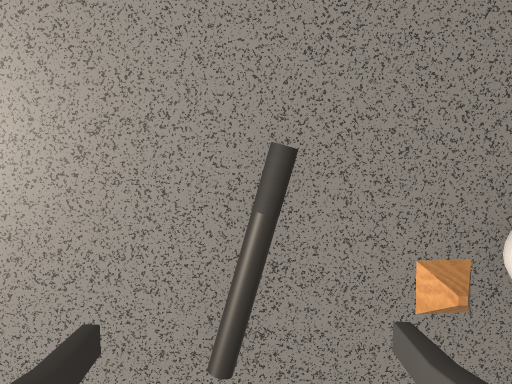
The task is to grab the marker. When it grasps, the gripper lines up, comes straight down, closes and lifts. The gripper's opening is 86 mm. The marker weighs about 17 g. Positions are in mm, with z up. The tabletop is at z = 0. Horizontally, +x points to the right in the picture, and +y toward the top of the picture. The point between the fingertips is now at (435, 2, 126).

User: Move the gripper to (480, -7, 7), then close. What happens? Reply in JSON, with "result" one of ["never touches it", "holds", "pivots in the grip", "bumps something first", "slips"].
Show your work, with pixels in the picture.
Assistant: Open fingertips: (251, 258) and (397, 258)
Their height above the table: 7 mm
Way in: a finger hits the marker at (251, 265).
Answer: {"result": "bumps something first"}

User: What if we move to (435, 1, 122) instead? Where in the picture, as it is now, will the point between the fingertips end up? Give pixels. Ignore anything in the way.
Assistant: (247, 336)

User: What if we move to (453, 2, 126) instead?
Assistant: (308, 337)
